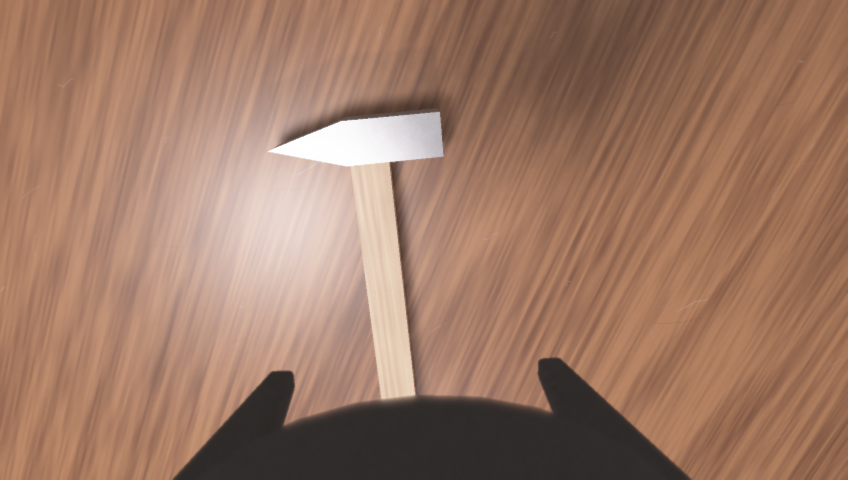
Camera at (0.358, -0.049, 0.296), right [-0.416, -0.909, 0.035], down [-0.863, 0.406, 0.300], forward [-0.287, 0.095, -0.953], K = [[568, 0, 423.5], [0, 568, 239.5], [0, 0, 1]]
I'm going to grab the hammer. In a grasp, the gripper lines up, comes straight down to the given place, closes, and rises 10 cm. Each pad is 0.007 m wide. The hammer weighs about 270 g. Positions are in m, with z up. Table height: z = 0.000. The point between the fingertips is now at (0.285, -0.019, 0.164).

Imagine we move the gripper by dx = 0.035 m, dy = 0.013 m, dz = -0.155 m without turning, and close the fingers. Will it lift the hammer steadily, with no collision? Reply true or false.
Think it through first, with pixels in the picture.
Open fingertips: (294, 171) and (420, 166)
Their height above the table: 0.009 m
Way in: clear.
The fingers overlap it by 0.007 m from their tips.
Width at the pads: 0.018 m
Once gripped, the pads press on it head-on.
Weight: about 270 g
Center of mass: (376, 169), 0.002 m horizontally from the middle of where it's gripped
The pads can hold that.
Answer: true

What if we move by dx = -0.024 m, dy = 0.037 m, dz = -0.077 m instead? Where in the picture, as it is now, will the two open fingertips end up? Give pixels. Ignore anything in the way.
(278, 361) and (434, 353)

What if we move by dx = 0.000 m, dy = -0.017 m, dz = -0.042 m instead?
(362, 292) and (556, 283)

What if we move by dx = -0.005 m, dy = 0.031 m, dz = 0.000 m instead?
(202, 438) and (440, 426)

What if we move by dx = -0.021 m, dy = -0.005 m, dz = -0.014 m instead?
(352, 403) and (567, 393)
